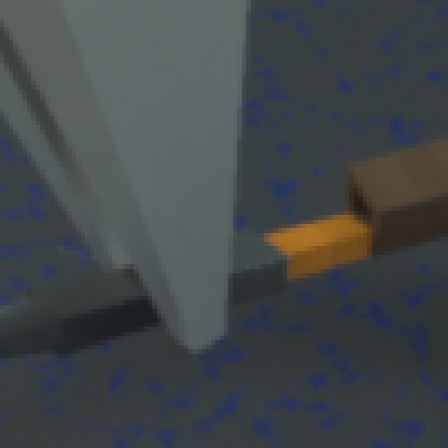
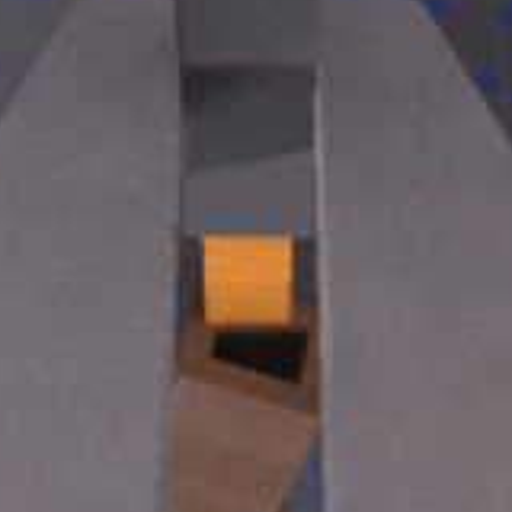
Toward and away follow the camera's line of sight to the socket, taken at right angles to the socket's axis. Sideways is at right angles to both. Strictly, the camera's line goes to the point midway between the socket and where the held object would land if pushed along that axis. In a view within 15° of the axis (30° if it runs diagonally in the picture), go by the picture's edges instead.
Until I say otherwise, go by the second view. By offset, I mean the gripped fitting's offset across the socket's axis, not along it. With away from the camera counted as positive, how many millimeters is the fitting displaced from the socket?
2.3 mm

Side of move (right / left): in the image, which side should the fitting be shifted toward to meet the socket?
Right

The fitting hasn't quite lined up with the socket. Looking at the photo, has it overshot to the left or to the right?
It has overshot to the left.

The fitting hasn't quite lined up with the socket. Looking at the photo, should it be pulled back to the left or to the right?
It should be pulled back to the right.

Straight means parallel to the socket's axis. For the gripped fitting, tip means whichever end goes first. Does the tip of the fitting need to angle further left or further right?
Further left

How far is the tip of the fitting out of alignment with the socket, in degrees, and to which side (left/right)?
9 degrees, right

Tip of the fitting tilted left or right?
Right

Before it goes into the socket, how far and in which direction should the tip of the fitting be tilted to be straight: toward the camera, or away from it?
13° toward the camera

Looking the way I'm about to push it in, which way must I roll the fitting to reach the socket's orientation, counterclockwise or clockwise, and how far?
Clockwise, 11°.

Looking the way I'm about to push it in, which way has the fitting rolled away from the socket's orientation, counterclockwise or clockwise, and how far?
Counterclockwise, 11°.
